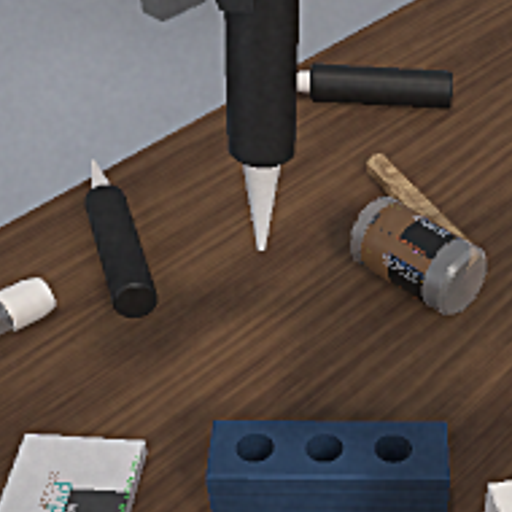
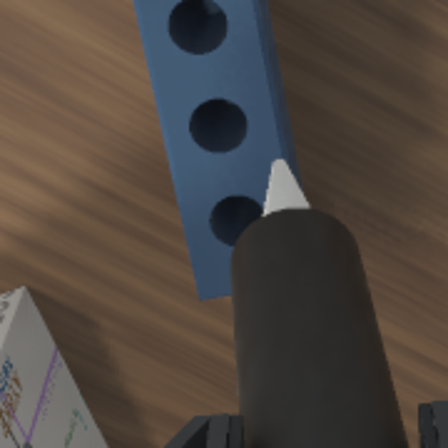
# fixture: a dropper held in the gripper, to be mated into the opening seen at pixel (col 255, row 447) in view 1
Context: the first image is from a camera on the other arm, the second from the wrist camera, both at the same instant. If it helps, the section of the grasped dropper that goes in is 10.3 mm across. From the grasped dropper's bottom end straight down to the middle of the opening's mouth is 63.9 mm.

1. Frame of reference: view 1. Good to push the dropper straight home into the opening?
No. Swing the dropper's rear end 4.4° left and 2.6° towards the camera, pivoting on its tip. Shift the dropper 7 mm left and 14 mm towards the camera. Then push it straight in.
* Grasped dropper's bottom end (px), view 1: (261,248)
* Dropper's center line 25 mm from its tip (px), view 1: (261,165)
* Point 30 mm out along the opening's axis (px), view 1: (247,377)
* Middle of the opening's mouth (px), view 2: (197,25)
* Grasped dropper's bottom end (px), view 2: (279,165)
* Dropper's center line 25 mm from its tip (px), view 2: (292,248)
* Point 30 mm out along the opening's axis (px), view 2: (188,75)
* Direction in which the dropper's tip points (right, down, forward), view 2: [-0.07, -0.39, 0.92]
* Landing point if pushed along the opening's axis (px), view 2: (278,39)
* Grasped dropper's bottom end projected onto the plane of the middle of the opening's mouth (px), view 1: (275,412)

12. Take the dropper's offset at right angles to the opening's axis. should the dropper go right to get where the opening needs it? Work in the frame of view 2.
no
